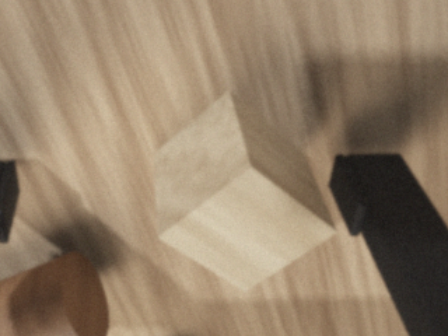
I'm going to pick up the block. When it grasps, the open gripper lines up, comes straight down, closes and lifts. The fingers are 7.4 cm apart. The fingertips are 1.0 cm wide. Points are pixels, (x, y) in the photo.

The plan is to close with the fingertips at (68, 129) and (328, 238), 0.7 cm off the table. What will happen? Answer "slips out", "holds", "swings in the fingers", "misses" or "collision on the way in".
holds
